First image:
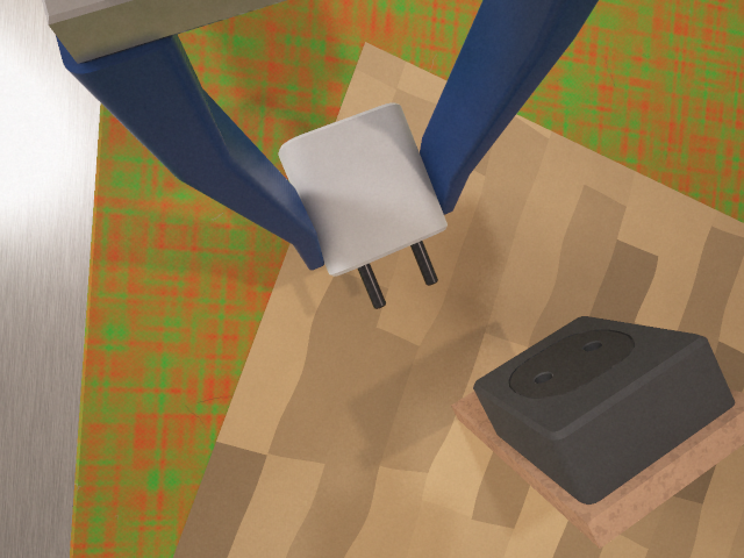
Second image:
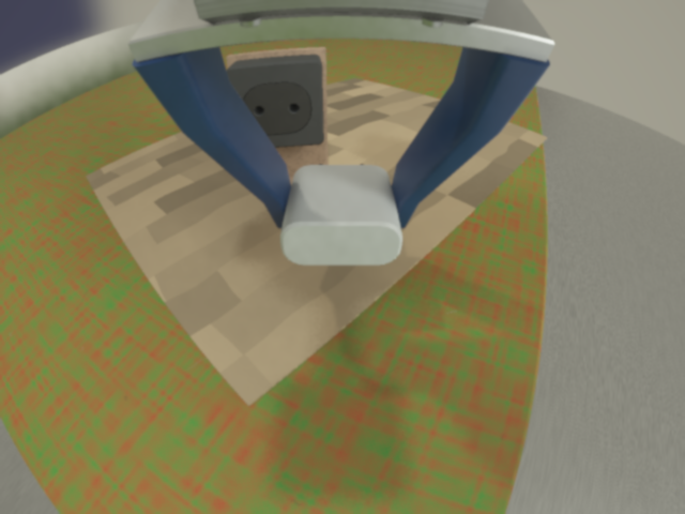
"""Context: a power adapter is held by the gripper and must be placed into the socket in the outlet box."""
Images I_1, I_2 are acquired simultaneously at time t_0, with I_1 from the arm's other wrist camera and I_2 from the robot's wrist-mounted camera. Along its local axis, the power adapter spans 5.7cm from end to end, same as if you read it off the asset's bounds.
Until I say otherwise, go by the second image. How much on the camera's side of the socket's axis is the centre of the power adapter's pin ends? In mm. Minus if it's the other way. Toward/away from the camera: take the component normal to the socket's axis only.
-16.8
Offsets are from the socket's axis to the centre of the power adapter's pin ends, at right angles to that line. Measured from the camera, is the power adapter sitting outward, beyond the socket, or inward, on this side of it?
Outward
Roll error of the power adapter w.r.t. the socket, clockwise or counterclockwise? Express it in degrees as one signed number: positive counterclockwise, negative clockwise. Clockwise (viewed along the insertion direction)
0
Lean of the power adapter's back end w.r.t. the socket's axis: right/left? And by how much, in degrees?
Left, 5°
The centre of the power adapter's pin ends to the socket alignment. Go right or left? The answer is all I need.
Left
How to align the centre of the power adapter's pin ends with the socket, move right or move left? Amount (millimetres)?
Left, 31.8 mm
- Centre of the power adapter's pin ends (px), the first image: [407, 295]
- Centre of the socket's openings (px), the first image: [567, 361]
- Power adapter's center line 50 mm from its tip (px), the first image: [347, 149]
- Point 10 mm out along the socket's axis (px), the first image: [554, 333]
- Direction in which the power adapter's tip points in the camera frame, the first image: [0.38, 0.92, 0.10]
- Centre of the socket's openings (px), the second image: [276, 109]
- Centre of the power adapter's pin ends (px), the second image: [341, 167]
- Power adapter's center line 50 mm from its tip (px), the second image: [341, 233]
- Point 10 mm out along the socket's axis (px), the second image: [275, 115]
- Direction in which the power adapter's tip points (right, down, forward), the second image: [0.00, -0.67, 0.74]
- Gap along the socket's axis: 39.3 mm
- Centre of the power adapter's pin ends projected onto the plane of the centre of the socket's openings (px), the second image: [334, 135]
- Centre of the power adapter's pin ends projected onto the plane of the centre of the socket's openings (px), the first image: [460, 397]
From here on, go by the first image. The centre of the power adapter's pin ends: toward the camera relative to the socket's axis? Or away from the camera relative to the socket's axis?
Away
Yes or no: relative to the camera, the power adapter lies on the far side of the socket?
Yes
